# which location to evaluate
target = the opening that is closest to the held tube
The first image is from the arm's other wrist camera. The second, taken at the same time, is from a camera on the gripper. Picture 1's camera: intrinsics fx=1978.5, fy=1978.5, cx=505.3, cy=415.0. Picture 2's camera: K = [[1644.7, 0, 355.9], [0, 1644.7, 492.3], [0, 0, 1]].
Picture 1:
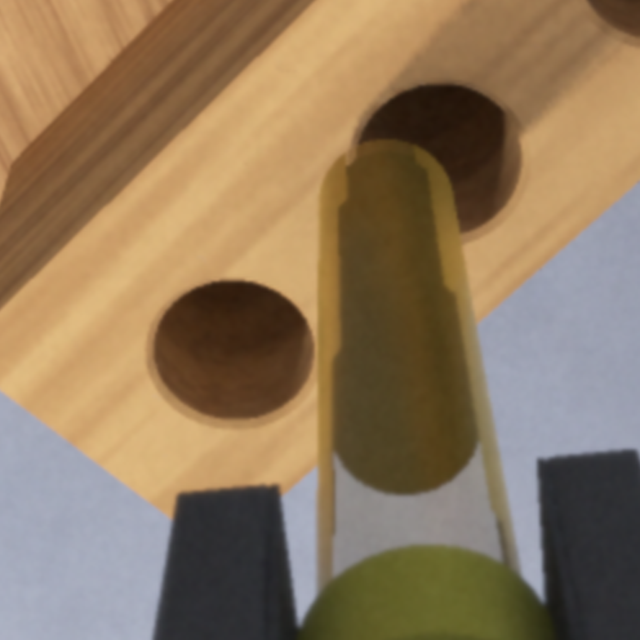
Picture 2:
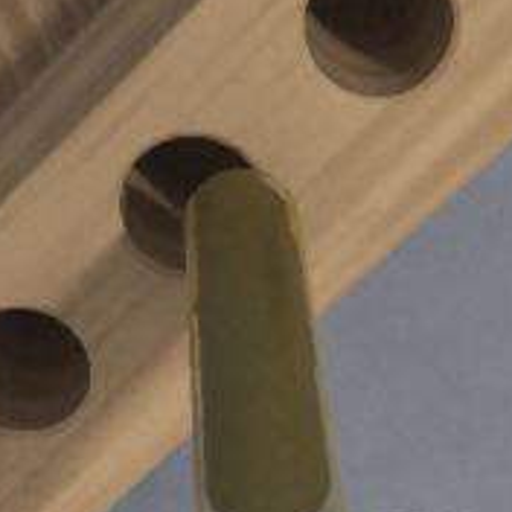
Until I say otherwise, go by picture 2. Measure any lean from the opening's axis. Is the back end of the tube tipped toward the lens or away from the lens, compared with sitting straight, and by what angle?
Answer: Away from the lens, 6°
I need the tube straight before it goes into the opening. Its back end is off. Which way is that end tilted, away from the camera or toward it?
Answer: Away from the camera.
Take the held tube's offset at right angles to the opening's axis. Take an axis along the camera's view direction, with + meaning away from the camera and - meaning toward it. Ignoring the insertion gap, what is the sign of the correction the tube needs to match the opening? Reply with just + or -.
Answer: +
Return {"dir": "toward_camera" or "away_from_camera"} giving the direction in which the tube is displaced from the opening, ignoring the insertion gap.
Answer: {"dir": "toward_camera"}
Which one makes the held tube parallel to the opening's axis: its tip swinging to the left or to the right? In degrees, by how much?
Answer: 0 degrees
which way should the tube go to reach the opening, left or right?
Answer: left
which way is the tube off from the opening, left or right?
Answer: right
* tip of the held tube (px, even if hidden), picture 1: (385, 200)
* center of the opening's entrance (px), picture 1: (439, 165)
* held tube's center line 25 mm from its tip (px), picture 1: (393, 289)
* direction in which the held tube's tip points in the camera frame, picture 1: [-0.08, -0.43, 0.90]
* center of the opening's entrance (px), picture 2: (192, 208)
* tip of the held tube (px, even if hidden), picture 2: (241, 218)
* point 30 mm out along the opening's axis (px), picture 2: (194, 307)
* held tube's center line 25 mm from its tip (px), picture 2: (252, 322)
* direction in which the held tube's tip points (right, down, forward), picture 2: [-0.10, -0.59, 0.80]
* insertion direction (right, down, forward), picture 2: [-0.09, -0.51, 0.85]
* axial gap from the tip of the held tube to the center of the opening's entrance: 6 mm
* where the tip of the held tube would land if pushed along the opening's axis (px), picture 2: (240, 199)
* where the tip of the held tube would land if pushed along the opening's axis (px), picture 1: (383, 175)
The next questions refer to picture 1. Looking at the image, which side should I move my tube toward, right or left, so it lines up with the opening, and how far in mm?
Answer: Right, 6 mm
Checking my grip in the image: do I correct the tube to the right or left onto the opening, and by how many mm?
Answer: Right, 6 mm
